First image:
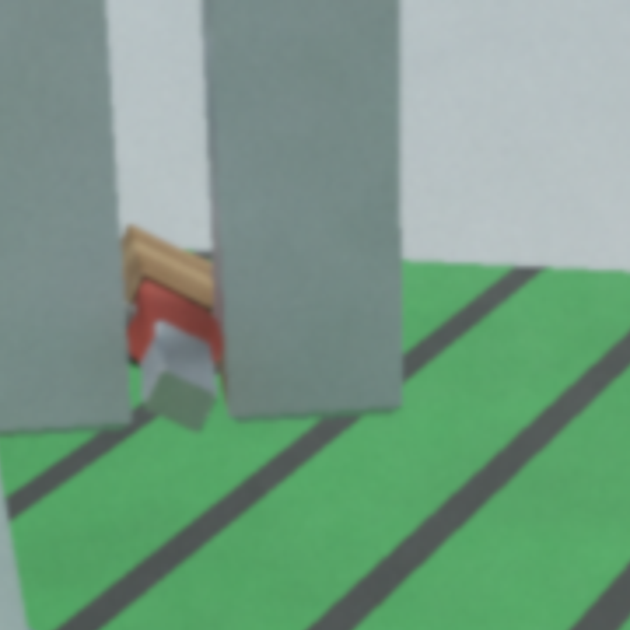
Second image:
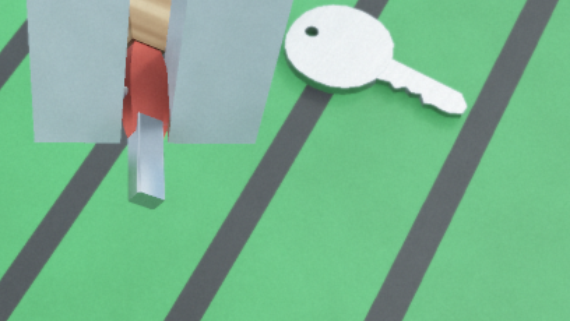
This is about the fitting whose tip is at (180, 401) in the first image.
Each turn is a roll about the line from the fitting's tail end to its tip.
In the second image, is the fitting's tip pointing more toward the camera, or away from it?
toward
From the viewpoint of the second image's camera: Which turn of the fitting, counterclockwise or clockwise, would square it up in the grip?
counterclockwise
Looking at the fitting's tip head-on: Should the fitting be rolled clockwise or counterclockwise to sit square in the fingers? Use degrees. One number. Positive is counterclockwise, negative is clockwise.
29
